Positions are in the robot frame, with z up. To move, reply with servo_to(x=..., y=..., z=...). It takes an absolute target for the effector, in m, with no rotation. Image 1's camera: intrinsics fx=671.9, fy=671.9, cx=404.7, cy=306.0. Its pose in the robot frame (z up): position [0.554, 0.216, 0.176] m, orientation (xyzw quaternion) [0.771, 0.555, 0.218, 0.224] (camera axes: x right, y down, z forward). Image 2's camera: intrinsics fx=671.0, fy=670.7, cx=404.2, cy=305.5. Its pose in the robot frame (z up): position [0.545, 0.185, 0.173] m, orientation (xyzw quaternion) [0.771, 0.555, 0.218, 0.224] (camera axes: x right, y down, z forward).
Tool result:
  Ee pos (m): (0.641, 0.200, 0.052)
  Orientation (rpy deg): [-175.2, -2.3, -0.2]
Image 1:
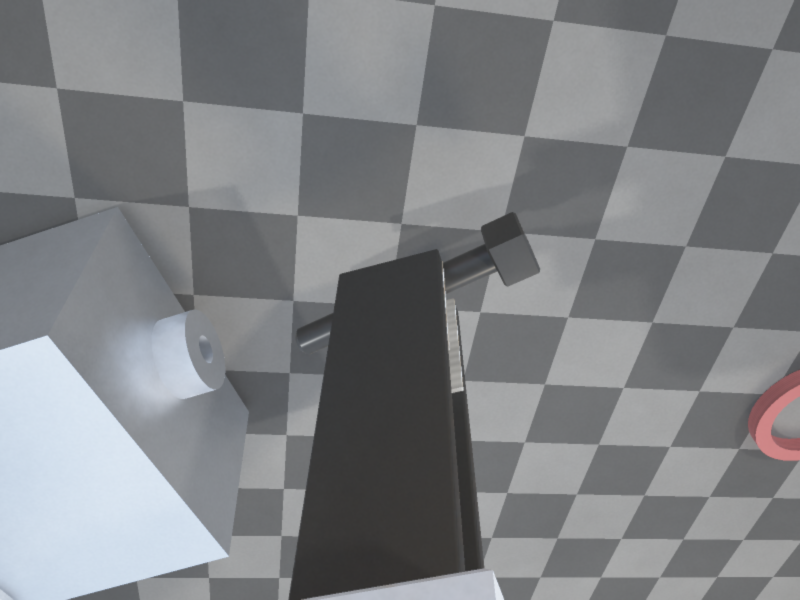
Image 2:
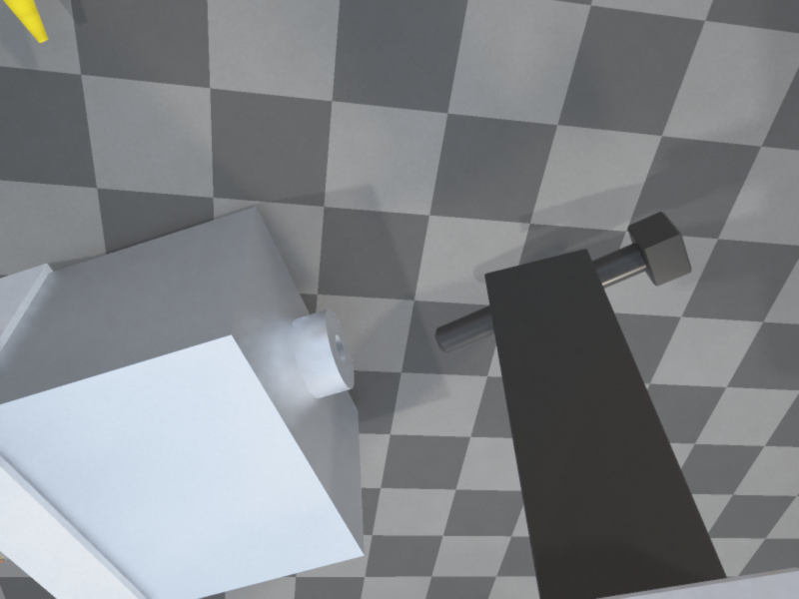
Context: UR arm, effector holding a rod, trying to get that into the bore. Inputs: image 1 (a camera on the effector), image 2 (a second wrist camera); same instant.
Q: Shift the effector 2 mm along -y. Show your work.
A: Now at (0.641, 0.200, 0.052)
Move by (0.000, -0.002, 0.000)
x: 0.641 + 0.000 = 0.641
y: 0.200 - 0.002 = 0.198
z: 0.052 + 0.000 = 0.052
Answer: servo_to(x=0.641, y=0.198, z=0.052)
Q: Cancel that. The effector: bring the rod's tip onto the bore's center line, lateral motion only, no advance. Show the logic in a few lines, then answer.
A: Now at (0.641, 0.200, 0.052)
Move by (-0.003, 0.000, -0.005)
x: 0.641 - 0.003 = 0.638
y: 0.200 + 0.000 = 0.200
z: 0.052 - 0.005 = 0.047
Answer: servo_to(x=0.638, y=0.200, z=0.047)
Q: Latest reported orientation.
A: [-175.2, -2.3, -0.2]
